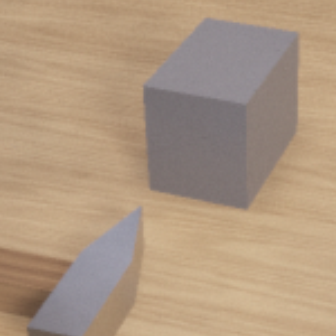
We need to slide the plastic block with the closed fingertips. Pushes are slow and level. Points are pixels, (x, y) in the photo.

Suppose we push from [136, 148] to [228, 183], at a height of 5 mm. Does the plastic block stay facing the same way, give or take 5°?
No

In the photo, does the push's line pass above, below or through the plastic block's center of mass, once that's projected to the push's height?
Below it

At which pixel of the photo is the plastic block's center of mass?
[225, 110]

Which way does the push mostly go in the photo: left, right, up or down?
right
